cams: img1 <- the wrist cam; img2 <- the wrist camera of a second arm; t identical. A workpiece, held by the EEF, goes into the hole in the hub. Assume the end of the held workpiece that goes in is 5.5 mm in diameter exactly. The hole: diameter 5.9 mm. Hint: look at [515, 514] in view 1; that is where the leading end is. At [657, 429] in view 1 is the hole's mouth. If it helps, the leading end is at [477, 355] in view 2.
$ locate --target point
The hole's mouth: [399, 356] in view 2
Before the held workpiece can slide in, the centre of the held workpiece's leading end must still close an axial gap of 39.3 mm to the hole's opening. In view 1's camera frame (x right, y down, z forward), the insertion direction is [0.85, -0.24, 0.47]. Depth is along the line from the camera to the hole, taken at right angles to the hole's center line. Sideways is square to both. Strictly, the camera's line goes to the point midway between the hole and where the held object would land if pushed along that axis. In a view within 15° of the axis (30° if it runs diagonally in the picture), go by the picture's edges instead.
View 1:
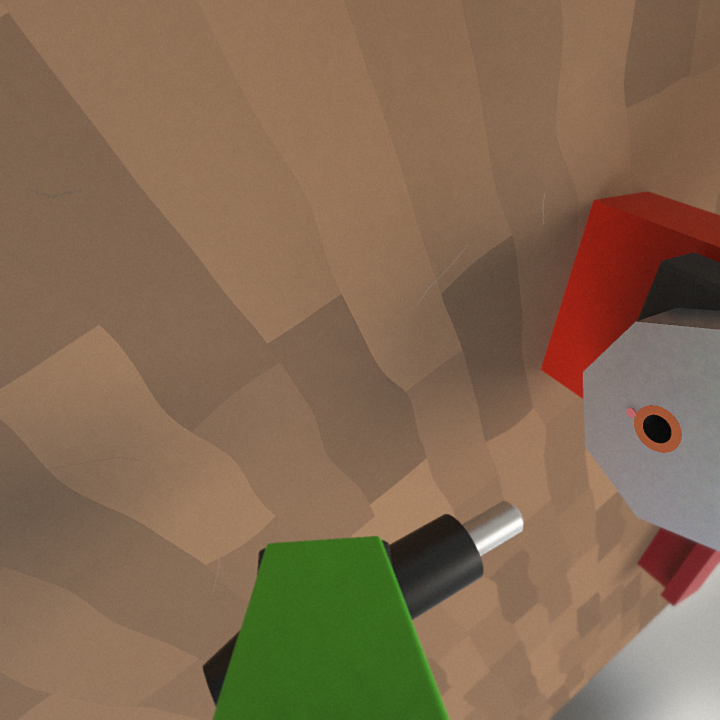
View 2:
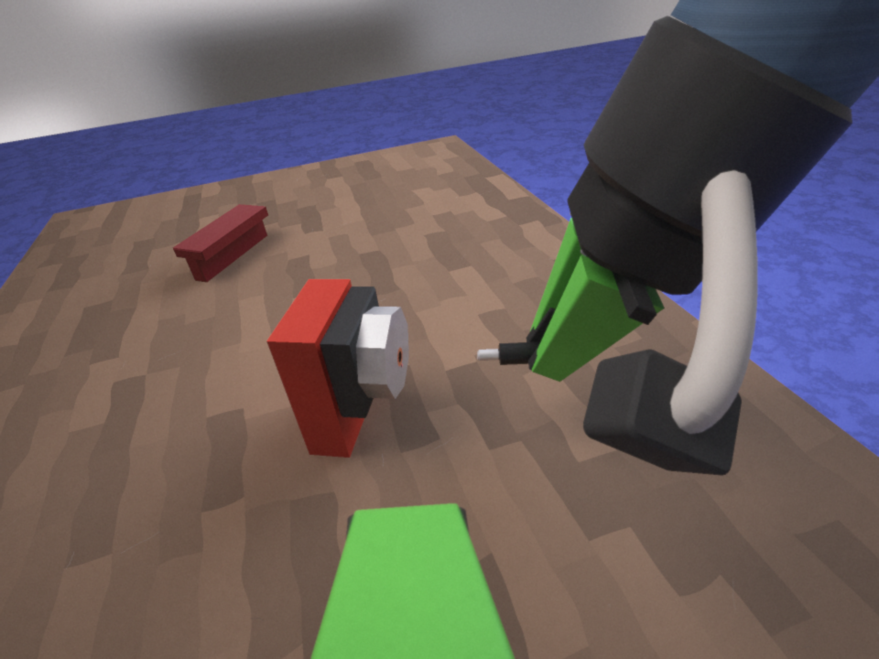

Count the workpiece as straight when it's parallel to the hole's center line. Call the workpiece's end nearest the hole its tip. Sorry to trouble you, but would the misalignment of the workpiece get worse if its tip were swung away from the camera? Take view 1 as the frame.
No
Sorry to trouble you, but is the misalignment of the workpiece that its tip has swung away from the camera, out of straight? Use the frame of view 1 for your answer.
No
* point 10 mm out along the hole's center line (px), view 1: [625, 444]
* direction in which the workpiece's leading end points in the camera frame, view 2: [-1.00, 0.05, 0.02]
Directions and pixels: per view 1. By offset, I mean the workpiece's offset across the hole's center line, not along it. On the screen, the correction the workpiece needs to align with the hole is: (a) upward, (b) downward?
(a) upward
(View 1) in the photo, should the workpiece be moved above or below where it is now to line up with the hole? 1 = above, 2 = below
1
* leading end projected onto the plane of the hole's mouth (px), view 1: [657, 440]
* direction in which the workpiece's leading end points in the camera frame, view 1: [0.87, -0.36, 0.34]
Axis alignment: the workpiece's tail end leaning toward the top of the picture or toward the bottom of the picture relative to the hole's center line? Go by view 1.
down
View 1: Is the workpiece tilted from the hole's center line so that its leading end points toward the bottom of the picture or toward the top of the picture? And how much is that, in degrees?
3° up
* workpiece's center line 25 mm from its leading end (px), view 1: [385, 590]
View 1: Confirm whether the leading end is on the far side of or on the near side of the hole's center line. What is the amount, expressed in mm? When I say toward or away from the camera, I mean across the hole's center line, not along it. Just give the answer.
1.5 mm to the far side
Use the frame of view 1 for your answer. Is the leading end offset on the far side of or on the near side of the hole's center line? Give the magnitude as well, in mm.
1.5 mm to the far side
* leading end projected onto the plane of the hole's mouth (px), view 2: [400, 352]
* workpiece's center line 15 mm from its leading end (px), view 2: [507, 353]
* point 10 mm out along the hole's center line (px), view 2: [419, 357]
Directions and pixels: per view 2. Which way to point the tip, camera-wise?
Away from the camera.
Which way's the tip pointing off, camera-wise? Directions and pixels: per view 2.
Toward the camera.
